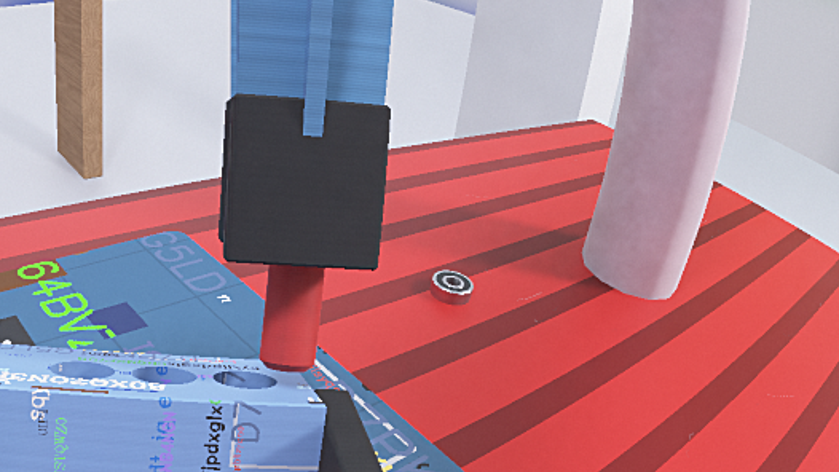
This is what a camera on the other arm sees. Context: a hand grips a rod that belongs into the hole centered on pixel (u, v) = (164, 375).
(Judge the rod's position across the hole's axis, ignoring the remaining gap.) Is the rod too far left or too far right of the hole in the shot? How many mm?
Right, 21.7 mm

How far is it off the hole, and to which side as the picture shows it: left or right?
21.7 mm to the right

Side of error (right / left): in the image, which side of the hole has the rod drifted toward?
Right

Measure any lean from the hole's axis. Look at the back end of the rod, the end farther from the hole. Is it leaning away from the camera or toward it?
Away

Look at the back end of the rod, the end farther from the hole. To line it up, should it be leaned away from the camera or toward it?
Toward it

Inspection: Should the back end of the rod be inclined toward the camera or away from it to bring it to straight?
The back end should be inclined 5.6° toward the camera.
